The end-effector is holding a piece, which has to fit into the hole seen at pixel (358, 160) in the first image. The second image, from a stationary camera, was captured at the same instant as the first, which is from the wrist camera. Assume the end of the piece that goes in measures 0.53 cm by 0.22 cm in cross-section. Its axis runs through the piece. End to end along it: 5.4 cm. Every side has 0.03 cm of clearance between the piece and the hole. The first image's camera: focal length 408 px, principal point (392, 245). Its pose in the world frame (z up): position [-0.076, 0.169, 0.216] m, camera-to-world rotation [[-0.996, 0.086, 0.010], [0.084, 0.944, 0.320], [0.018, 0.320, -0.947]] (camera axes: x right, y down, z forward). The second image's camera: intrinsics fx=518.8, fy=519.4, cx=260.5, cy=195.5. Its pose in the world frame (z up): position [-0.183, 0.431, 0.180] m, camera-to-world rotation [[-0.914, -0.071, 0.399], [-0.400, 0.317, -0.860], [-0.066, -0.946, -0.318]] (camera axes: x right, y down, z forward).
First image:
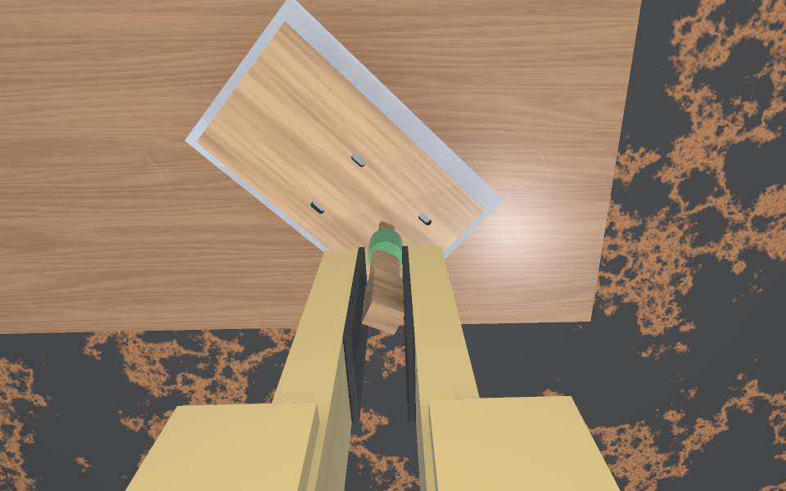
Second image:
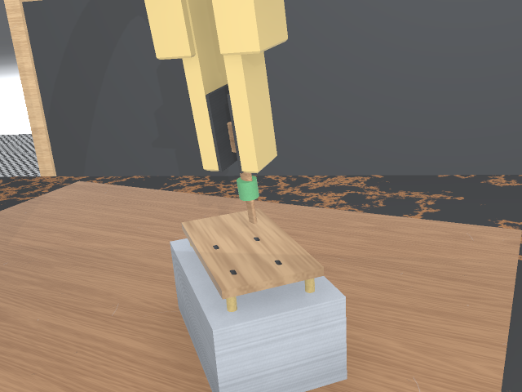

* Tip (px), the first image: (386, 225)
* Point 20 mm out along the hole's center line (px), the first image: (354, 167)
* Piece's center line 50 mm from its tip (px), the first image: (383, 308)
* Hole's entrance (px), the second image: (256, 239)
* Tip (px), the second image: (253, 222)
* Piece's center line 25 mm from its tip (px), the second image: (246, 177)
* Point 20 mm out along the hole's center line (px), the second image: (254, 205)
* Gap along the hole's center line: 19.0 mm
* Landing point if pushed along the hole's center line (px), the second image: (255, 255)
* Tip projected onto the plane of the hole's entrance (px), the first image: (386, 212)
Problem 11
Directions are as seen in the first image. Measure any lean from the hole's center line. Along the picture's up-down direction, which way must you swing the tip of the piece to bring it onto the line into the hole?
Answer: Downward
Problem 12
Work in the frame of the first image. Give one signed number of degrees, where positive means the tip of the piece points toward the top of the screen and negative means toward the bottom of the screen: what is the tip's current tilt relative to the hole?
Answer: 7
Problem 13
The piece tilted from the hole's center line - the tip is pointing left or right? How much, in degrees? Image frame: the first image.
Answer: Right, 1°
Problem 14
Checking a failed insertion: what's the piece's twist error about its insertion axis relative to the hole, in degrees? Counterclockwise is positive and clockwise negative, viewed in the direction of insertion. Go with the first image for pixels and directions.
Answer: 19°
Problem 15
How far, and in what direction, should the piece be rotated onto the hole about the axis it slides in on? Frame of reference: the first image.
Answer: 19 degrees clockwise
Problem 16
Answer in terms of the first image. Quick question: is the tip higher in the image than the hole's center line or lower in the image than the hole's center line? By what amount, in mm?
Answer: Lower, 19.7 mm
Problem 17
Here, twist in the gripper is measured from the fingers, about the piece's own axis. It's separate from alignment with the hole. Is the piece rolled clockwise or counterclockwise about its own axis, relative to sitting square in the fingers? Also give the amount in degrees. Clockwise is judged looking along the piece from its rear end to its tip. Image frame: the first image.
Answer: Clockwise, 25°
